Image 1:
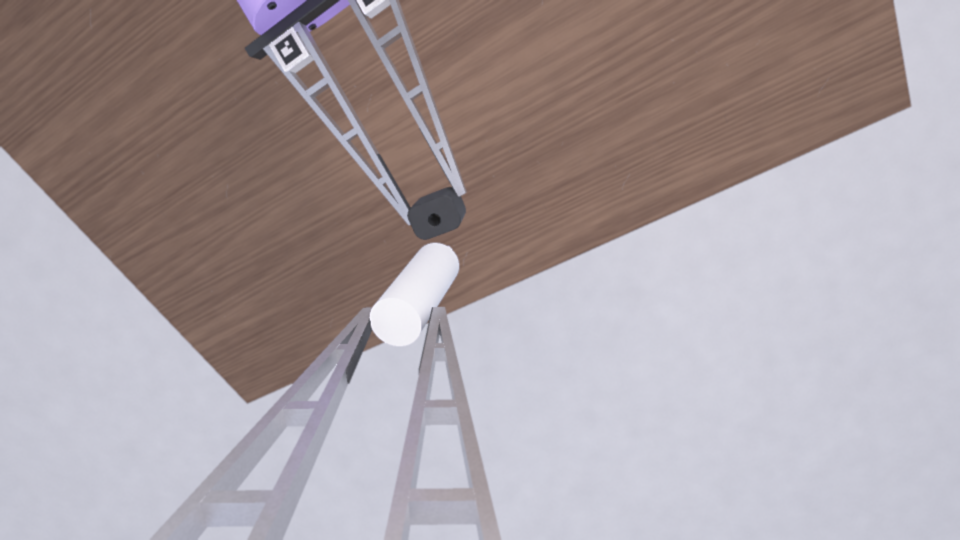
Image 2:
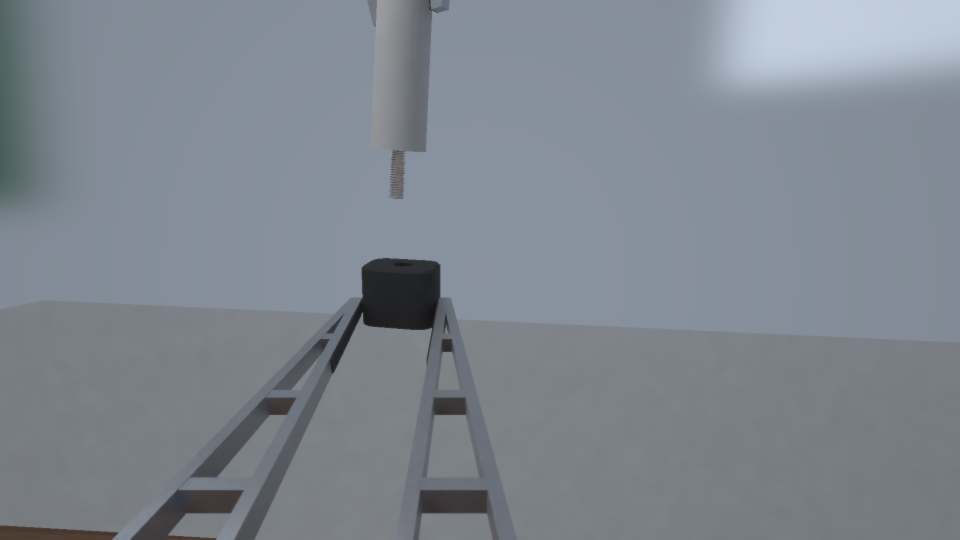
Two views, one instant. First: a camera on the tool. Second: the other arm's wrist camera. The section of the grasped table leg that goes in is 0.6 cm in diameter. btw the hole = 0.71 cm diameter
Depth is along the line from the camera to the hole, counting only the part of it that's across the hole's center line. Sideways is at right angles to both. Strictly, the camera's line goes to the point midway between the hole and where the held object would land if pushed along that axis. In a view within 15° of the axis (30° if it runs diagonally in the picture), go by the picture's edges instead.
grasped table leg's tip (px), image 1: (446, 251)
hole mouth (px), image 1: (434, 220)
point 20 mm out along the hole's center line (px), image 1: (426, 231)
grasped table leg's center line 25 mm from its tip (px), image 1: (433, 269)
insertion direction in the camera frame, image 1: [0.10, -0.37, 0.92]
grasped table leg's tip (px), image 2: (396, 197)
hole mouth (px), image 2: (403, 263)
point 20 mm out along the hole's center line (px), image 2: (402, 211)
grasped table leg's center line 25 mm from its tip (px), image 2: (399, 132)
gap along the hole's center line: 23.6 mm
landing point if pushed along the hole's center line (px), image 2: (397, 256)
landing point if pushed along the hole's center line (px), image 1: (453, 236)

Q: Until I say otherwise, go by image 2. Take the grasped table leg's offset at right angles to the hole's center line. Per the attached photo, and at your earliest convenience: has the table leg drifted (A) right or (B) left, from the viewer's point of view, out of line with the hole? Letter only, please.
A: B

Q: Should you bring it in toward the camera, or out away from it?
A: In toward the camera

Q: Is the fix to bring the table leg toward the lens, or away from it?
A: Toward the lens, 13.8 mm.

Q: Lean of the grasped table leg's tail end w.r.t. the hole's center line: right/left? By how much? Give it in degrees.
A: 3.4° right

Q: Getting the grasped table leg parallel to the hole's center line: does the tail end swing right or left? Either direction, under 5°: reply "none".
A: none

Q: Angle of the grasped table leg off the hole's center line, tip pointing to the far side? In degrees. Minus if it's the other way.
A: 2.7

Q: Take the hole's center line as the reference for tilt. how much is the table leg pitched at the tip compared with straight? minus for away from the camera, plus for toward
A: -2.7°
